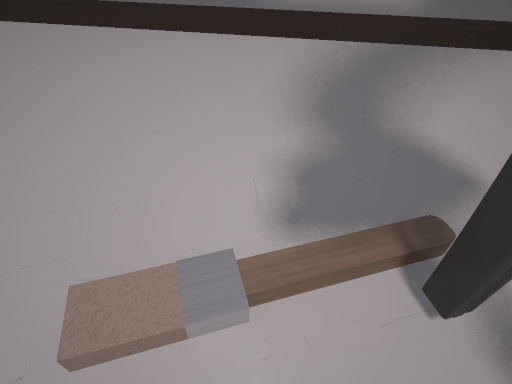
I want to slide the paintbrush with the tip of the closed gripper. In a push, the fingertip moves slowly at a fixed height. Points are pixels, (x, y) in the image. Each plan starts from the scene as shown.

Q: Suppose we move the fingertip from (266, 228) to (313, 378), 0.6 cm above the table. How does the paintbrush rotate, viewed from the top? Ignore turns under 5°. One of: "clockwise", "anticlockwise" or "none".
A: clockwise

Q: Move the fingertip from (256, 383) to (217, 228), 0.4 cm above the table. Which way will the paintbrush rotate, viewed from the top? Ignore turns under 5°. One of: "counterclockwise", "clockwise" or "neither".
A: clockwise

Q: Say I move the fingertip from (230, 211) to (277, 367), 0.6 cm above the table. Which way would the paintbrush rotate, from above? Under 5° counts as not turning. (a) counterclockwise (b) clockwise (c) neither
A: a

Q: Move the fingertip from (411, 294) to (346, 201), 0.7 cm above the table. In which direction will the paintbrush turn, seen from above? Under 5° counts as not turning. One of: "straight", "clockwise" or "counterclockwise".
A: counterclockwise

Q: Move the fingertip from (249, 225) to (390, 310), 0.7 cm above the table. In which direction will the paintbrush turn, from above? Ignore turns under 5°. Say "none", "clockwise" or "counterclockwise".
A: clockwise
